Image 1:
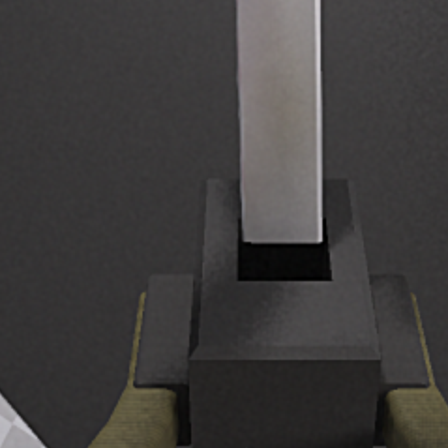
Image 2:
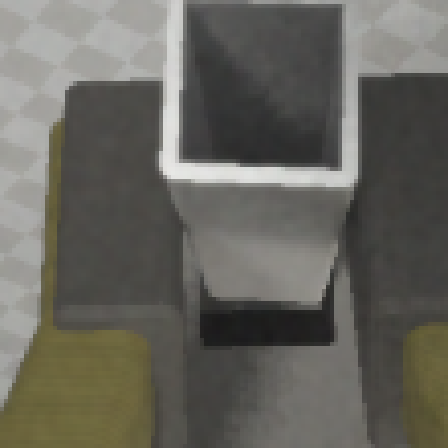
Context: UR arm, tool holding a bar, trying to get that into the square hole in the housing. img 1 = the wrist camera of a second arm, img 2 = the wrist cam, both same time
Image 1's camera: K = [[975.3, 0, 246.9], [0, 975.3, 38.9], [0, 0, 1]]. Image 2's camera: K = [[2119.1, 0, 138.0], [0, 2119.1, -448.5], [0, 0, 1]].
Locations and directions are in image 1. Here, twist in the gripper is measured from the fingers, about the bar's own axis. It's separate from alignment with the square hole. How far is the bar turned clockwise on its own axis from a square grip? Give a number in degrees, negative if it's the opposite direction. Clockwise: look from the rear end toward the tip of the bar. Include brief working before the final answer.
Across its tip, its midline runs from (245, 222) to (321, 223)
Square in the fingers, that would run from (244, 224) to (321, 222)
So it's rolled about 4° clockwise
Answer: 4

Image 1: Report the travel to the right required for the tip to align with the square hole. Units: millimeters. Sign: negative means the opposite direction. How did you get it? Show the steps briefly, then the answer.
Tip at (283, 223), square hole at (283, 248)
Gap along the axis ≈ 1.4 mm
Pushed straight in, it lands at (283, 231)
Its miss has a component of 0.4 px to the left
Scale that way ≈ 7.75 px/mm
Offset = 0.4 / 7.75 = 0.1 mm
Answer: 0.1

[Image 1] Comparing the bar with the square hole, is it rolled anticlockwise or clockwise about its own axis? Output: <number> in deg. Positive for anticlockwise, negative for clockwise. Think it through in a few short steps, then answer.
Across its tip, its midline runs from (245, 222) to (321, 223)
Matched to the square hole, that would run from (244, 224) to (321, 222)
So it's rolled about 4° clockwise
Answer: -4

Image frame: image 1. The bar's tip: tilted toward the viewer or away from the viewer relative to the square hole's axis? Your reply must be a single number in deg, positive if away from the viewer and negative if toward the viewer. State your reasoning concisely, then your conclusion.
If it were straight, the bar would be seen about 49° from end-on
It's seen about 62° from end-on
Its rear end leans 62 - 49 = 13° away from the viewer, so its tip points toward the viewer
Answer: -13

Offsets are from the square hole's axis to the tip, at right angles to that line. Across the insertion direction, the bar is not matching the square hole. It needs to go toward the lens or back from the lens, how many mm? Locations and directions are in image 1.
Toward the lens, 3.2 mm.

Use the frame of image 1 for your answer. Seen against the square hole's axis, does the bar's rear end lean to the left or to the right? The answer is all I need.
Left

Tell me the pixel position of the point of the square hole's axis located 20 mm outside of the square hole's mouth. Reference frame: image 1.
(286, 118)

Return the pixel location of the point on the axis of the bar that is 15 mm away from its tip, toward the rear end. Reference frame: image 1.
(281, 115)

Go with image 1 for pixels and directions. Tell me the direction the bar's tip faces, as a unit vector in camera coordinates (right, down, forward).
[0.03, 0.95, 0.30]

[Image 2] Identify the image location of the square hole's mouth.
(265, 275)

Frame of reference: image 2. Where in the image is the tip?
(266, 239)

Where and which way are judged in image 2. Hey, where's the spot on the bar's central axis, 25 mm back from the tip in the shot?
(265, 207)

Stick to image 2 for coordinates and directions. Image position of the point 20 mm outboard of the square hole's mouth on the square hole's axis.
(274, 312)

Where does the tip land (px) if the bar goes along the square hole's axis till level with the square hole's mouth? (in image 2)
(265, 237)

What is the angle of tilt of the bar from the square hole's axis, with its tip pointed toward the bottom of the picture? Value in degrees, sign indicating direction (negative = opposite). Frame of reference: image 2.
12

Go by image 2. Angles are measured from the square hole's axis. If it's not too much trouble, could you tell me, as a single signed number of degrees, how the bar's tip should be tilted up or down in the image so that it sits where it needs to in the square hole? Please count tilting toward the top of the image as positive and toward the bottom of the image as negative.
+12°
